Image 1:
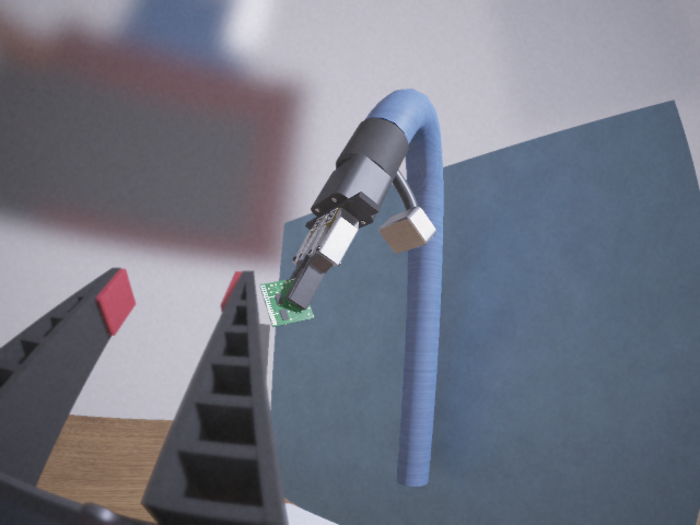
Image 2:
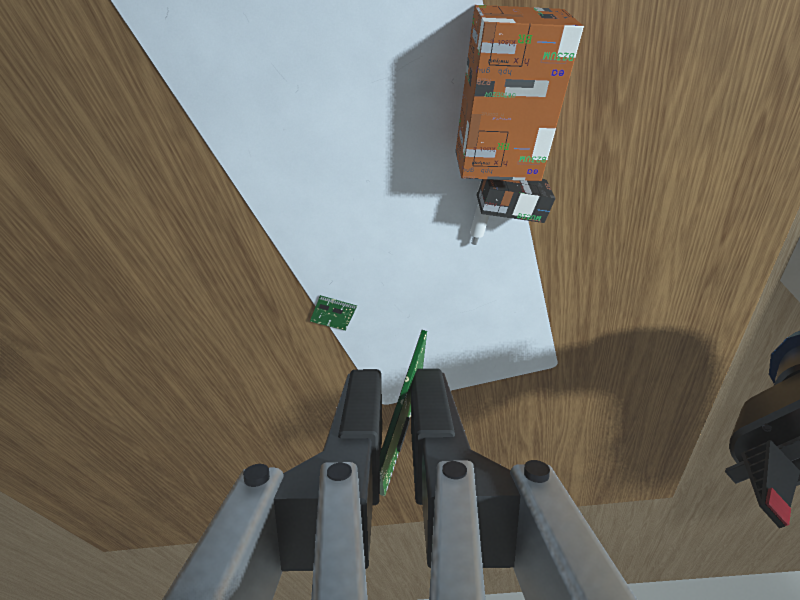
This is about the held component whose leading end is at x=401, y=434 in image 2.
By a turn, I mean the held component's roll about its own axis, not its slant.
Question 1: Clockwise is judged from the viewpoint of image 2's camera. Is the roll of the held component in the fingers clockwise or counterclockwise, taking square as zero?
clockwise
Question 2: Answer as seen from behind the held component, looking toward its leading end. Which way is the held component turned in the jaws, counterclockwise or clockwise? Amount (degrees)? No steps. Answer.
19° clockwise
